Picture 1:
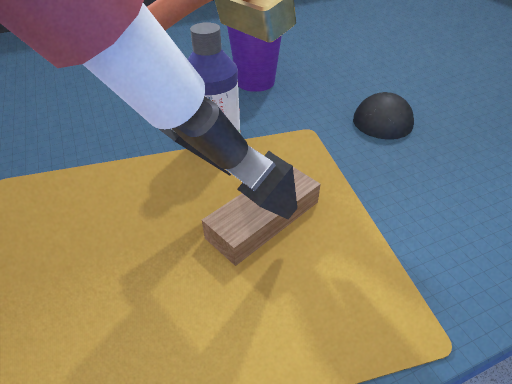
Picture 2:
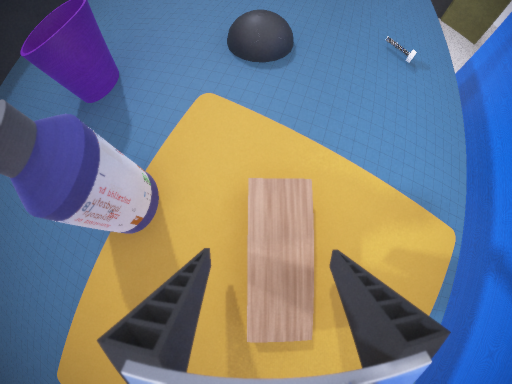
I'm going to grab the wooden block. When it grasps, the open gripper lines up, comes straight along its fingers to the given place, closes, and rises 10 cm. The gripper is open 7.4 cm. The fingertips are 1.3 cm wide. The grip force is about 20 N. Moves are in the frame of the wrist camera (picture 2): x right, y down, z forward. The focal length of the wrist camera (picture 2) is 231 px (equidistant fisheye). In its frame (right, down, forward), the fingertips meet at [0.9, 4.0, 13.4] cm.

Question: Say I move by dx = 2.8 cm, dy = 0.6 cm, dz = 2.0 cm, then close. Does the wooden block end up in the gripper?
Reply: No.
